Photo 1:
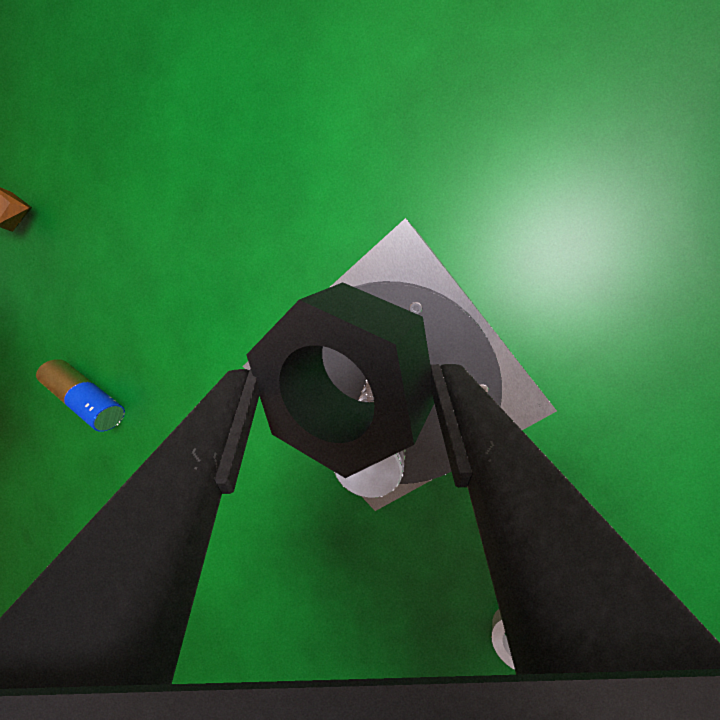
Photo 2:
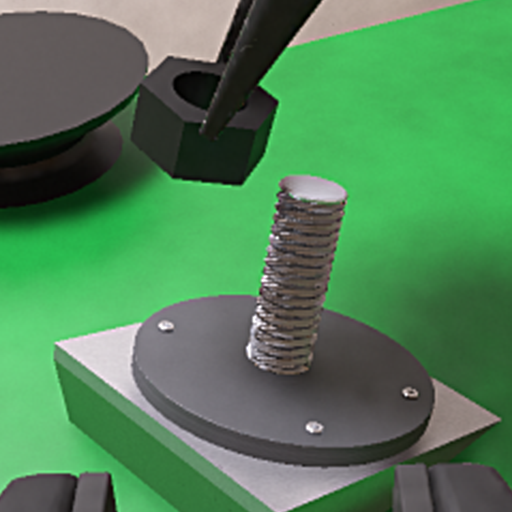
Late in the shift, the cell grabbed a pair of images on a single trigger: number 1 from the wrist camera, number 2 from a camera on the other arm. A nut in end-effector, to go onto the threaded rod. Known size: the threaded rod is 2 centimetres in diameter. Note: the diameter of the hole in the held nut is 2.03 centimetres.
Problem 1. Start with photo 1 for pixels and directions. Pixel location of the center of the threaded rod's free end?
[366, 470]
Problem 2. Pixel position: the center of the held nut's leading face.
[361, 362]
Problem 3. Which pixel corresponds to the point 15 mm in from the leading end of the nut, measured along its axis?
[329, 391]
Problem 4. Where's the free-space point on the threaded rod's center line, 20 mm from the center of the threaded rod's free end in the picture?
[350, 527]
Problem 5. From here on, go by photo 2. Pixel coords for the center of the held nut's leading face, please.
[198, 149]
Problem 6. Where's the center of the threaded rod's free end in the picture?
[314, 186]
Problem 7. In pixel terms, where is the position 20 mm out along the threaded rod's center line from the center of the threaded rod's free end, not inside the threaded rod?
[329, 114]
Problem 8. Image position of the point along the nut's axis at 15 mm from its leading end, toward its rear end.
[209, 98]
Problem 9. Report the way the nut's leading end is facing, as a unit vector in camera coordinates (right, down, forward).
[-0.26, 0.69, 0.68]
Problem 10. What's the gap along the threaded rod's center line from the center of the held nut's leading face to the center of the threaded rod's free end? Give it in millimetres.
5.2 mm
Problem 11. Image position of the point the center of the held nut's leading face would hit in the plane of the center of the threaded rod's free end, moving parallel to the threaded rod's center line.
[195, 167]
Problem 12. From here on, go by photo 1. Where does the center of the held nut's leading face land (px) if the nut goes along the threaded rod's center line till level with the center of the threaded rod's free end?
[365, 355]
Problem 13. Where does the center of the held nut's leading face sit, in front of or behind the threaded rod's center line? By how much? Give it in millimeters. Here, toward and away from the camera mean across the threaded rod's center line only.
in front, 31.4 mm
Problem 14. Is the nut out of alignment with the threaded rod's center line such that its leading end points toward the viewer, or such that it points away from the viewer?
toward
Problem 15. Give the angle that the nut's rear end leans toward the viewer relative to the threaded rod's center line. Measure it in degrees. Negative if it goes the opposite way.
-7
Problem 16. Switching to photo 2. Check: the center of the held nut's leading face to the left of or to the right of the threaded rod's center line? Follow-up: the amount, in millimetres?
left, 32.8 mm
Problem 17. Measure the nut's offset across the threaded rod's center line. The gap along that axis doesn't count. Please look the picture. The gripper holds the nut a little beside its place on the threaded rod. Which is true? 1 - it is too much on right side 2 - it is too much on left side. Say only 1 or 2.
2
